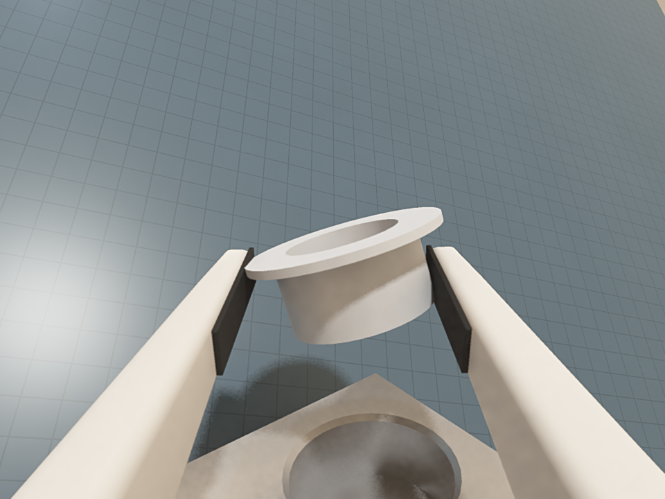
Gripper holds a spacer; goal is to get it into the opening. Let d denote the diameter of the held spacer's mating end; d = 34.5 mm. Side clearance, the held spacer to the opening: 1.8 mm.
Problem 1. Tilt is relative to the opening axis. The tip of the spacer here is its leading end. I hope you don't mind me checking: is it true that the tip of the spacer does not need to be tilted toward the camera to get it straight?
Yes
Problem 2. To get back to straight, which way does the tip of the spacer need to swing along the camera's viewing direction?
Away from the camera
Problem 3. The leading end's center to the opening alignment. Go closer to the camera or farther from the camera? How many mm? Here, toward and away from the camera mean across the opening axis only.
15 mm closer
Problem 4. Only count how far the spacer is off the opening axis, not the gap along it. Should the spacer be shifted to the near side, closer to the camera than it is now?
Yes
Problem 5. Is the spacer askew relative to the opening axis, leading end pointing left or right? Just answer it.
right
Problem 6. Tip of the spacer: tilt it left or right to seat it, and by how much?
Left by 13°
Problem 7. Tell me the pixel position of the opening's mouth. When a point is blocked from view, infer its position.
(370, 469)
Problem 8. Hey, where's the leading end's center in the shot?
(363, 312)
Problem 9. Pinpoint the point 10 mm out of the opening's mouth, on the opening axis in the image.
(368, 433)
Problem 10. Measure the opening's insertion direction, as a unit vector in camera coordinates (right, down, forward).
[0.07, 0.95, 0.32]
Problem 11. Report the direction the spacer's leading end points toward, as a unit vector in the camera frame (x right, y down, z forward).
[0.28, 0.95, 0.16]
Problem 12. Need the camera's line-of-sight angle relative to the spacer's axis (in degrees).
73
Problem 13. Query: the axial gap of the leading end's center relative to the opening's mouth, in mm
33
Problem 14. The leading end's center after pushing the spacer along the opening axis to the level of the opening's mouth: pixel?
(369, 427)
